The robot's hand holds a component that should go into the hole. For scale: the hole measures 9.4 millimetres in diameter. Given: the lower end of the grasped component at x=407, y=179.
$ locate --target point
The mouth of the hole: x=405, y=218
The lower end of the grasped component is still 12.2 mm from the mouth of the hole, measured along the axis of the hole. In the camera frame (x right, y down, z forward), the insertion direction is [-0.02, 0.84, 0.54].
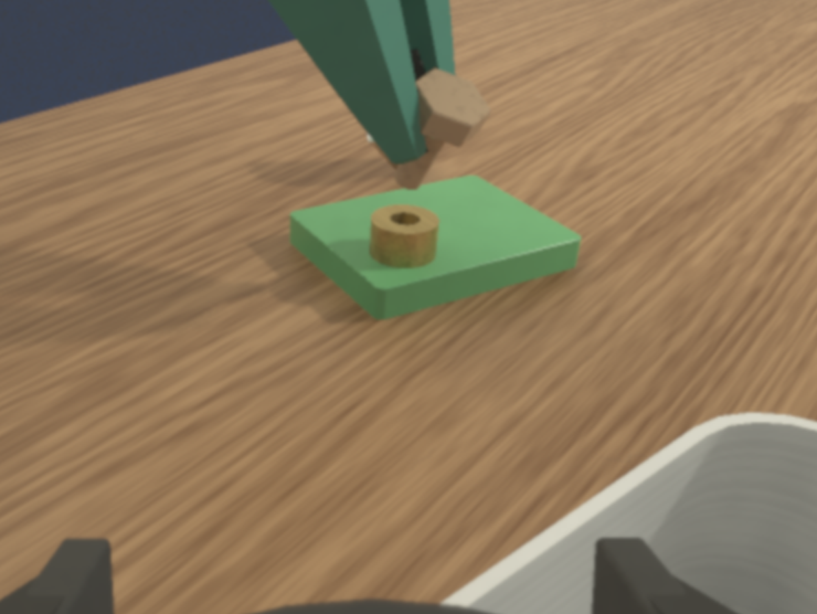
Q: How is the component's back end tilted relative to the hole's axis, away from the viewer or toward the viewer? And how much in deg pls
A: Toward, 19 deg
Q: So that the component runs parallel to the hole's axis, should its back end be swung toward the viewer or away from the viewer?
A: Away
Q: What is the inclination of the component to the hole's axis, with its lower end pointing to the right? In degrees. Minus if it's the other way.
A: -20
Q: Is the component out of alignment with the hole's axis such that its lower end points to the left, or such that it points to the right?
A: Left
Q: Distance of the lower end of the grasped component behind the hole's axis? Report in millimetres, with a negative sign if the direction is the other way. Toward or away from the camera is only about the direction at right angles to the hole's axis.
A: 1
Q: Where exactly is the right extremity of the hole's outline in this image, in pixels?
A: x=420, y=219
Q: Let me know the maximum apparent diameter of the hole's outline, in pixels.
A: 31 px
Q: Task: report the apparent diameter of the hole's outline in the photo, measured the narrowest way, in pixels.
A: 13 px
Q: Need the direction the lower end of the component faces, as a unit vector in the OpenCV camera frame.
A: [-0.32, 0.57, 0.76]
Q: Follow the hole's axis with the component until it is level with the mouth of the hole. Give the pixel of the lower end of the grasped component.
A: x=404, y=216
